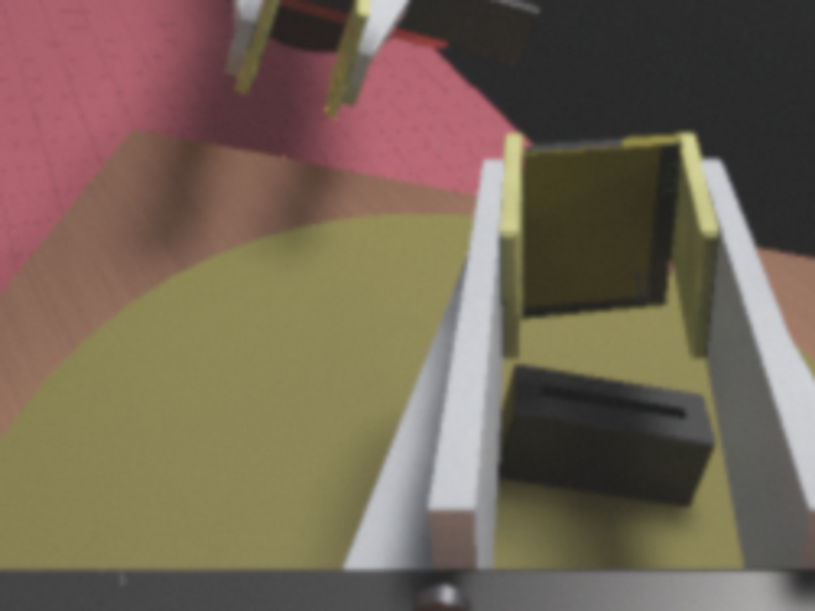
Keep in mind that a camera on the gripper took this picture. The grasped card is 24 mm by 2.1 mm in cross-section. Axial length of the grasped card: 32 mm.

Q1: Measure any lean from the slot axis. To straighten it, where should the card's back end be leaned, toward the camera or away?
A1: It should be leaned away from the camera.

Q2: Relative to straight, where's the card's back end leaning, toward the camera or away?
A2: It's leaning toward the camera.

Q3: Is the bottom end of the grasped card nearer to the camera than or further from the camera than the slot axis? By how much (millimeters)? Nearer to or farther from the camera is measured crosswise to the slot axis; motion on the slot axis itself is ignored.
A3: Further, 5.1 mm

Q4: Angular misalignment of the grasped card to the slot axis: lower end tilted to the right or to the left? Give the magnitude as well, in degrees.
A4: Right, 10°

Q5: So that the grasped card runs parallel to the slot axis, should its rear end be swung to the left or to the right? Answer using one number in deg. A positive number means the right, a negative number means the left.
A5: +10

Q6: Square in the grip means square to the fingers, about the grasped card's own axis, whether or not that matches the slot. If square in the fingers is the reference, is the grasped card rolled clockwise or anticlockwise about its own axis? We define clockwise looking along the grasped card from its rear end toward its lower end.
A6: Anticlockwise

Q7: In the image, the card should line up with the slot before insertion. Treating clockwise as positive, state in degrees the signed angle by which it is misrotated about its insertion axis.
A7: -8°

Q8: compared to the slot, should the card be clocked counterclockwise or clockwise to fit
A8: clockwise

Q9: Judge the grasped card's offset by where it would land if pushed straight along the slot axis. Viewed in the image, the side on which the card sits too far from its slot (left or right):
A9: Left

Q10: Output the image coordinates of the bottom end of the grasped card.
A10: (593, 309)

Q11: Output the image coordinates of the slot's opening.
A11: (614, 402)

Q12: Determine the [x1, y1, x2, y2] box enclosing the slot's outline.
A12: [540, 384, 687, 419]

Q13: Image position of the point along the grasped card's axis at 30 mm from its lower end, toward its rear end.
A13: (603, 155)

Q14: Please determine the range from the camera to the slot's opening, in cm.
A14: 16.0 cm

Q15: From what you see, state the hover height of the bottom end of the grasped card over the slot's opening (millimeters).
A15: 11.4 mm

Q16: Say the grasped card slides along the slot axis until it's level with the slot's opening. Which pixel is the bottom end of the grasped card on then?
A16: (575, 363)

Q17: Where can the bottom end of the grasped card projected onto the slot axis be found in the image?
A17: (633, 346)
